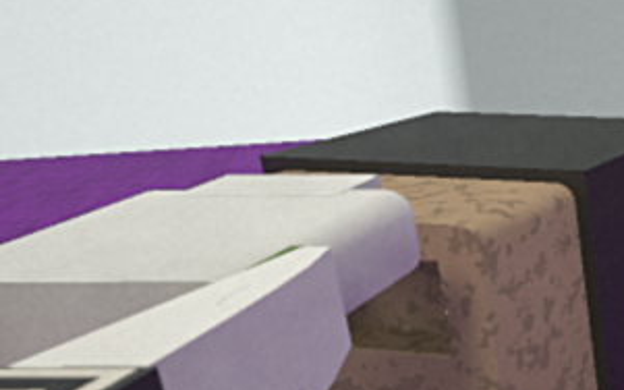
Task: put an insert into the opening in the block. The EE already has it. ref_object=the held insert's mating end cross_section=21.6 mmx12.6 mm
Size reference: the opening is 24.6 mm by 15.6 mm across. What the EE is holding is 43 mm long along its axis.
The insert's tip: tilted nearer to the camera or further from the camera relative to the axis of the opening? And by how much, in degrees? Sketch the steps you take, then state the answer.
If it were straight, the insert would be seen about 46° from end-on
It's seen about 37° from end-on
Its back end leans 46 - 37 = 9° nearer to the camera, so its tip points further from the camera
Answer: Further, 9°
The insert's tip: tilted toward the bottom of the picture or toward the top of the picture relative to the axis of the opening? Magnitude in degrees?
Up, 6°
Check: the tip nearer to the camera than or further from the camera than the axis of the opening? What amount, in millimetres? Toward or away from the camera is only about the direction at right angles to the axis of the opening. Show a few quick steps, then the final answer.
Tip at [316, 214], opening at [374, 305]
Gap along the axis ≈ 7.4 mm
Pushed straight in, it lands at [354, 201]
Its miss has a component of 33.2 px nearer to the camera
Scale that way ≈ 5.22 px/mm
Offset = 33.2 / 5.22 = 6.4 mm
Answer: Nearer, 6.4 mm
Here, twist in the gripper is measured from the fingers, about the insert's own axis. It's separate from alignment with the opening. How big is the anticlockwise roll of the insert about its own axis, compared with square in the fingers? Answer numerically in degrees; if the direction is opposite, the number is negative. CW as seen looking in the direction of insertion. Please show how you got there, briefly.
Across its tip, its midline runs from [307, 175] to [324, 252]
Square in the fingers, that would run from [307, 175] to [324, 252]
So it's rolled about 0°
Answer: 0
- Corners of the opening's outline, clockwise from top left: [296, 254], [436, 263], [451, 356], [315, 345]
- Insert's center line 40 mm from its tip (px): [91, 324]
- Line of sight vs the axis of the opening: 46°
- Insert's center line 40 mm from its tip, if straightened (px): [26, 313]
